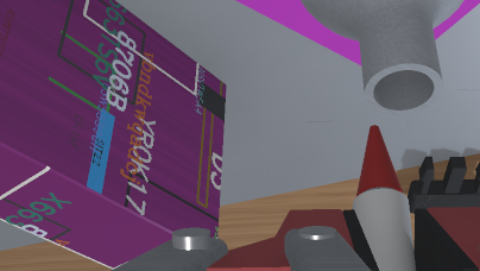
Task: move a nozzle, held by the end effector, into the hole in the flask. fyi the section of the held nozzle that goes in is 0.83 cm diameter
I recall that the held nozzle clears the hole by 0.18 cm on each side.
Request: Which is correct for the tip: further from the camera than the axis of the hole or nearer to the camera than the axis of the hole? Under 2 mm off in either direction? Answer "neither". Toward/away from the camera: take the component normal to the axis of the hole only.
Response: nearer

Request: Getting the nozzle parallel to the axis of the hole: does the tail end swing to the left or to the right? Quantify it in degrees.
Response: right, 1.0 deg
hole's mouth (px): (403, 91)
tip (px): (374, 127)
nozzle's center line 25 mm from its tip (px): (384, 248)
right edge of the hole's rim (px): (434, 86)
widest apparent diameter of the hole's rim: 61 px
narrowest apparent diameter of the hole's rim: 39 px
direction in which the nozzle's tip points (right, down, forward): [0.01, -0.82, 0.57]
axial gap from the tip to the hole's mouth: 12.1 mm
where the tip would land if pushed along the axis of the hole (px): (369, 78)
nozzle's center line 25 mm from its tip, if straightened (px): (386, 248)
